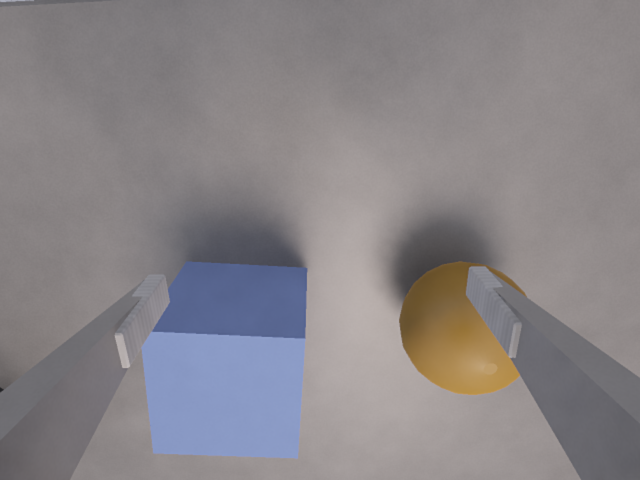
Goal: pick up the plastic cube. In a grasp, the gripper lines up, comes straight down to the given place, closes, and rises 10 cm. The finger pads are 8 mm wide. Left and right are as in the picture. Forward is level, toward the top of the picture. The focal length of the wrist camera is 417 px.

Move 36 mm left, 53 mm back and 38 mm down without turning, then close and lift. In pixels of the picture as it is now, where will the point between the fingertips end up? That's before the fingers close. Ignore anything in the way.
[240, 347]

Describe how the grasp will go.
It's held firmly, and lifts cleanly.
